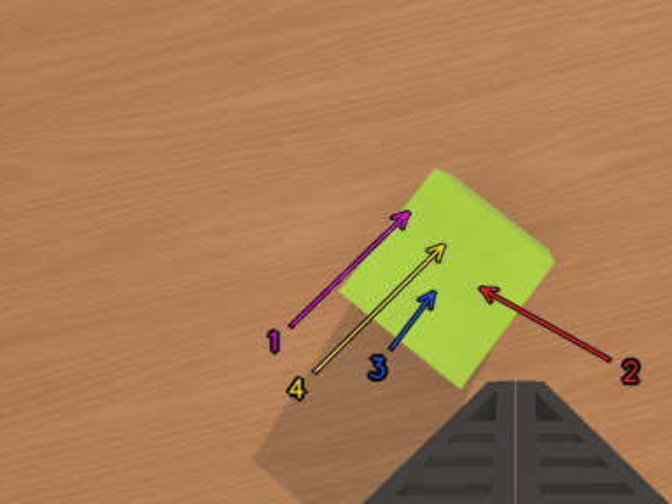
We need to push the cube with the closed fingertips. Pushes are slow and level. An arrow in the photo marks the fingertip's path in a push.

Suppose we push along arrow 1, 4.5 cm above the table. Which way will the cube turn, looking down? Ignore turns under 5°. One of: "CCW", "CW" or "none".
CW
